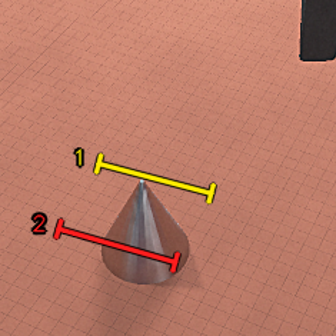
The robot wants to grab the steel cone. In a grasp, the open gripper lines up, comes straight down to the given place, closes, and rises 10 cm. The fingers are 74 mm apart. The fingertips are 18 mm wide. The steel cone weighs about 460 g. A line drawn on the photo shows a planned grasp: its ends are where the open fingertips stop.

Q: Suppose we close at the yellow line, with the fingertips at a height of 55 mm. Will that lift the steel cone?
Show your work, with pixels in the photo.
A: Open fingertips: (98, 163) and (211, 193)
Way in: clear.
The fingers overlap it by 3 mm from their tips.
They only catch its edge, so the first finger pushes it aside.
Answer: No
